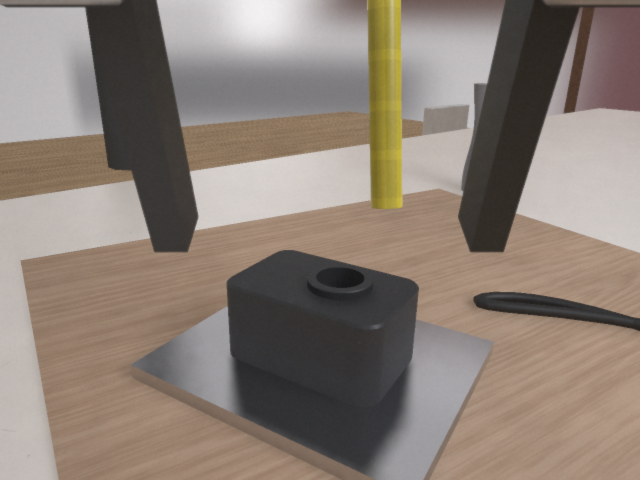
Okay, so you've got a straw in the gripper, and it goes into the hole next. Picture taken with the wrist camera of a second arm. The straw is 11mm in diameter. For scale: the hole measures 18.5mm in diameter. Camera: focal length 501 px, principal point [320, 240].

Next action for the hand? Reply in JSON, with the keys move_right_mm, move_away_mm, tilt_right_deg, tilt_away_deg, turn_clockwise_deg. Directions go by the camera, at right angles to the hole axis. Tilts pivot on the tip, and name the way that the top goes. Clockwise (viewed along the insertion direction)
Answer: {"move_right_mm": -15.5, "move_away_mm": 3.5, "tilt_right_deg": 4, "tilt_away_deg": -11, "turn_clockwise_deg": 0}
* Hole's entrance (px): [340, 277]
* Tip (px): [386, 207]
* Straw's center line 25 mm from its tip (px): [385, 134]
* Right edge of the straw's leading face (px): [402, 206]
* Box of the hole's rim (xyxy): [316, 267, 364, 287]
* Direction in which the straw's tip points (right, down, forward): [0.04, 0.98, 0.17]
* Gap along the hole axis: 29.6 mm
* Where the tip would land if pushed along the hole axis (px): [381, 283]
